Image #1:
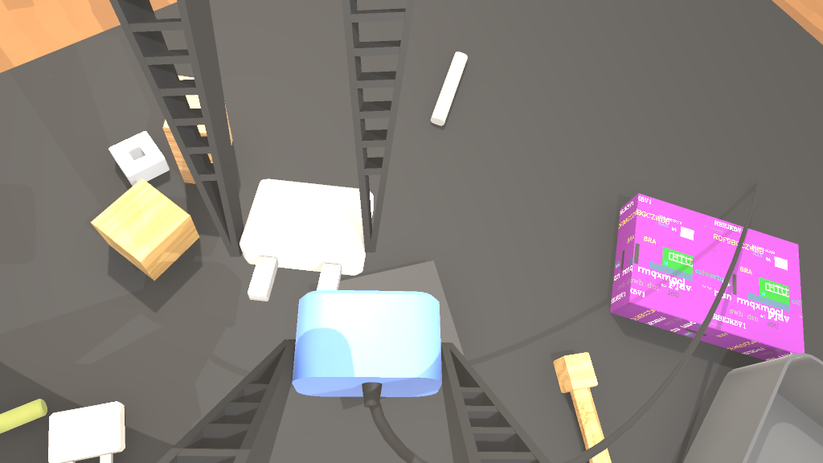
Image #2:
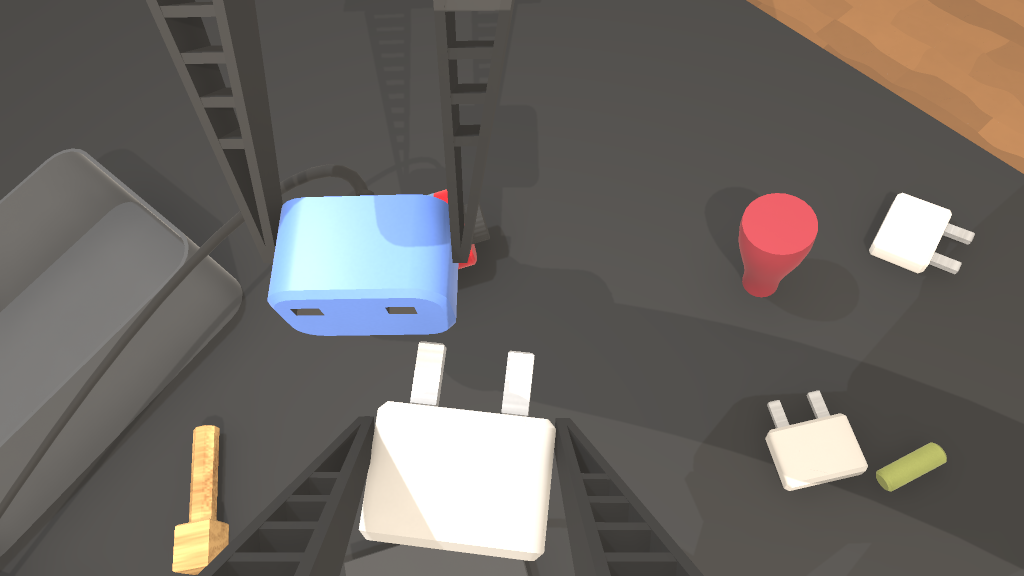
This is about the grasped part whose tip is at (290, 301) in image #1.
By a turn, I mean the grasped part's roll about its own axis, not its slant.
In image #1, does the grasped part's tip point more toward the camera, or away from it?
toward

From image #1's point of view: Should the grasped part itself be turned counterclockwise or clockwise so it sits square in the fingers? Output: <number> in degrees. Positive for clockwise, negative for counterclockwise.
-5.2

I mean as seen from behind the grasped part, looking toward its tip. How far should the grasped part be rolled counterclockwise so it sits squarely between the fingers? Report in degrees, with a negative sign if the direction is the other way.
-5.2

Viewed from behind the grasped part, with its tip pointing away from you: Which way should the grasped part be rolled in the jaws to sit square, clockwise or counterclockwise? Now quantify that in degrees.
clockwise, 5.2°

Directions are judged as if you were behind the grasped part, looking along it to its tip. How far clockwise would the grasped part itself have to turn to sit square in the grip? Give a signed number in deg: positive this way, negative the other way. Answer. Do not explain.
5.2
